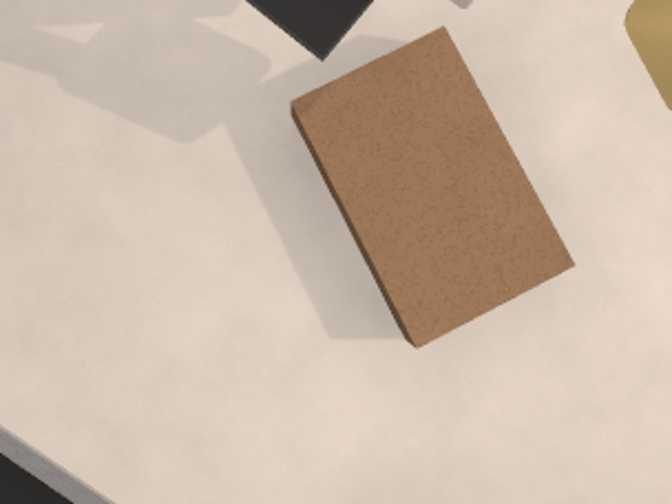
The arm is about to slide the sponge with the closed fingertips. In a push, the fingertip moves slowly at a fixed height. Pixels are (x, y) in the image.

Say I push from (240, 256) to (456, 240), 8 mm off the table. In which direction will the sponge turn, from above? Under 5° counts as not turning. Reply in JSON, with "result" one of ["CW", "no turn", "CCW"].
{"result": "CCW"}
